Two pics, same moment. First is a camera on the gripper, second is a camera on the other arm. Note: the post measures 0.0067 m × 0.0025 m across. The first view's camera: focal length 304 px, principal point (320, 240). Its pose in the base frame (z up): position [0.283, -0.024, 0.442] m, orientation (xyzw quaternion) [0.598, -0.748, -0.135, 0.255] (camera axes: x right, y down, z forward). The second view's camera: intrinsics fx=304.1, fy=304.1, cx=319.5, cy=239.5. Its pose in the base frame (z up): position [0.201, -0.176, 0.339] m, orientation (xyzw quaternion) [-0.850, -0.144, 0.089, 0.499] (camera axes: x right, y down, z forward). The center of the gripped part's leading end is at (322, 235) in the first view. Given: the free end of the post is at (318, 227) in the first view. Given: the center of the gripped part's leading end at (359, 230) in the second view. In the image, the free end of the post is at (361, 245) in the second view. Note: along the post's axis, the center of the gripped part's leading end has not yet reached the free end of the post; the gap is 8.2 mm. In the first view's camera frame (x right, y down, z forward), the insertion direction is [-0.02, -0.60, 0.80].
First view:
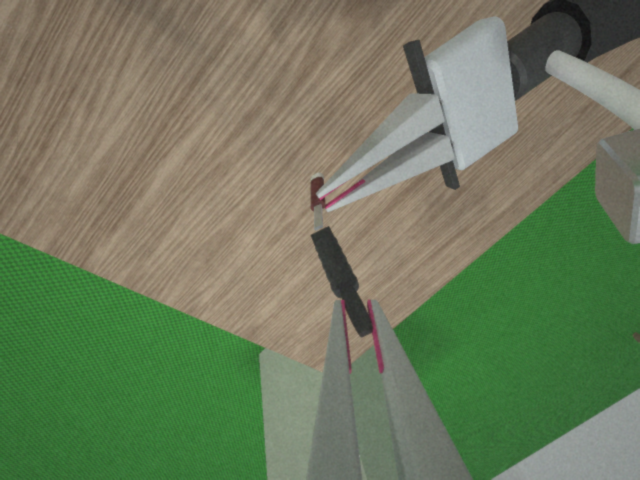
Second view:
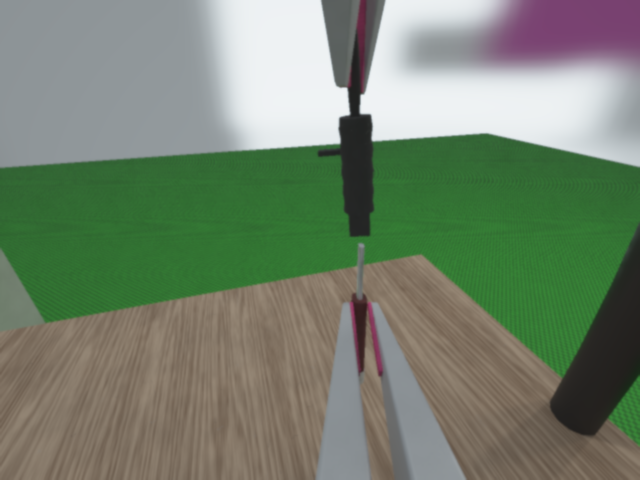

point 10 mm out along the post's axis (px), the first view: (318, 236)

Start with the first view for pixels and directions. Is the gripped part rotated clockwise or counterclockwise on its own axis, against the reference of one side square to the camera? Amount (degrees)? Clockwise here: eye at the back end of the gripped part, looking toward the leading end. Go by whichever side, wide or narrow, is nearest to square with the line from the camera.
2° counterclockwise
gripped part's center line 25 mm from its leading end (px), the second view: (357, 179)

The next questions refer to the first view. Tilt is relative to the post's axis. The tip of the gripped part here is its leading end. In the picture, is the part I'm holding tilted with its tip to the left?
Yes
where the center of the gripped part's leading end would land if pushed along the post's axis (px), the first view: (321, 228)

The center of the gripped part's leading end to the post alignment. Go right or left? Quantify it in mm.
2.1 mm left

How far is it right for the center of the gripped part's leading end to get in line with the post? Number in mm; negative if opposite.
-2.1

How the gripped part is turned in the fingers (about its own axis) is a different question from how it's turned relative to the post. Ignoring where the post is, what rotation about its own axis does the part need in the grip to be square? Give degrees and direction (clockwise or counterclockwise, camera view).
22° clockwise

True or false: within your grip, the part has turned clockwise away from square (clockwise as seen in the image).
False
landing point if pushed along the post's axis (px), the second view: (359, 246)
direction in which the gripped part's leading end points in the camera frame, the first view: [-0.25, -0.58, 0.78]

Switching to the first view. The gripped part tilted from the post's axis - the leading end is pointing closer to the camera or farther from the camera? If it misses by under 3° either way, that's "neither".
neither
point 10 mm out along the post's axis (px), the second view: (362, 225)

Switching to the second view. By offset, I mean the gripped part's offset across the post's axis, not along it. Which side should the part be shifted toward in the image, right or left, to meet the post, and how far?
Right, 1.1 mm

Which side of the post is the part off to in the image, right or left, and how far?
Left, 1.1 mm

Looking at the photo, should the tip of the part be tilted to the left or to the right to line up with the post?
To the left.

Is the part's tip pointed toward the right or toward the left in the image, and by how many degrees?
Toward the right, 4°

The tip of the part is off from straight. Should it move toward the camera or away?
toward

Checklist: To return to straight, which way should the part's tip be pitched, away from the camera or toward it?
The tip should be pitched 13° toward the camera.
